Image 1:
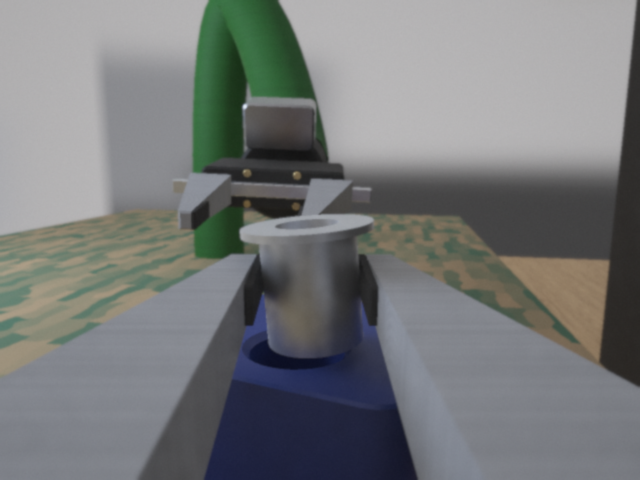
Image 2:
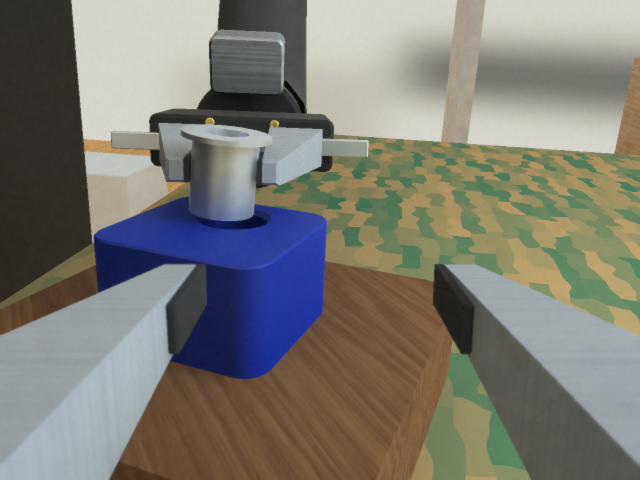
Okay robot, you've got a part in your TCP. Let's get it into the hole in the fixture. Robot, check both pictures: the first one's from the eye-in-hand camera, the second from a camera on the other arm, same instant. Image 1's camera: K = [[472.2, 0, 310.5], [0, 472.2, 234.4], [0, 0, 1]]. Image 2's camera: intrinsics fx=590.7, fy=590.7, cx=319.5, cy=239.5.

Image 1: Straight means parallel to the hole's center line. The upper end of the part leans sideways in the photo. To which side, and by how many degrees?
Left, 5°
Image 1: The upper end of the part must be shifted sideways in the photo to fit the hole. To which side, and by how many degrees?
Right, 5°
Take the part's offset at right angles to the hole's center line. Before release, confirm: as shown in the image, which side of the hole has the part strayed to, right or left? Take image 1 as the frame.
Right
